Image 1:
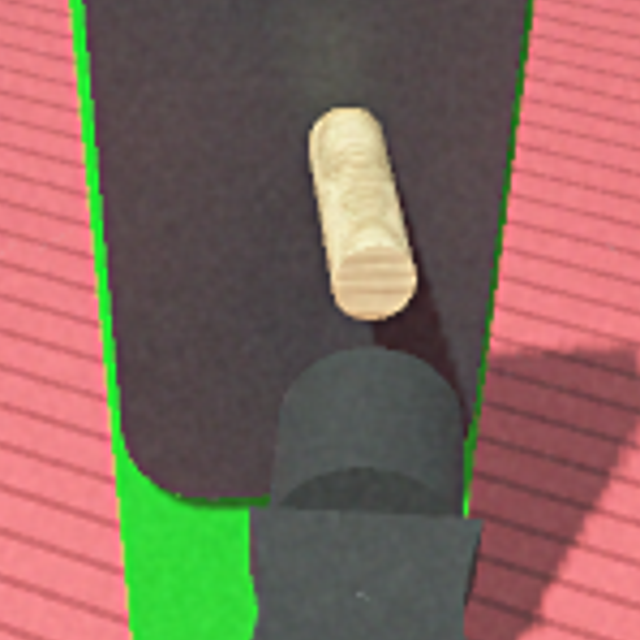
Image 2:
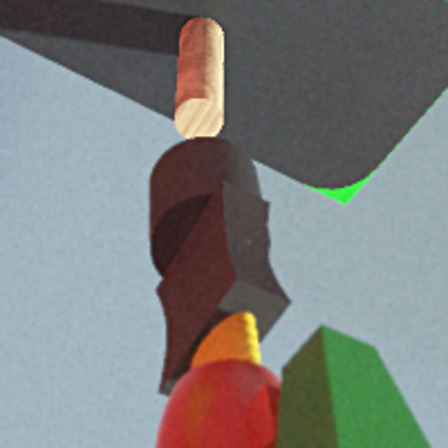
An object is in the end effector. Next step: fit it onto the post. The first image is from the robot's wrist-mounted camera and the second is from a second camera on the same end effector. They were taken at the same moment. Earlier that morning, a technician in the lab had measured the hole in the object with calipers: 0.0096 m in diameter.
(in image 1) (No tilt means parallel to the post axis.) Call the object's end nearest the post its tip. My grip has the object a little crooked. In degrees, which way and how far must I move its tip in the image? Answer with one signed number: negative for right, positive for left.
8.5°

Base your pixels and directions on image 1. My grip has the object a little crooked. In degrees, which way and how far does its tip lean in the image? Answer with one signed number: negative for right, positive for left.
-8.5°

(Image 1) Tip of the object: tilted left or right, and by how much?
Right by 8.5°

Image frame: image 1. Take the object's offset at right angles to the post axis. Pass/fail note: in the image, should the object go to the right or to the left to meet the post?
To the right

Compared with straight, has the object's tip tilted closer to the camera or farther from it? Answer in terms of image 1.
Farther from the camera.

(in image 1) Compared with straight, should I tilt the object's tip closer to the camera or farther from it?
Closer to the camera.
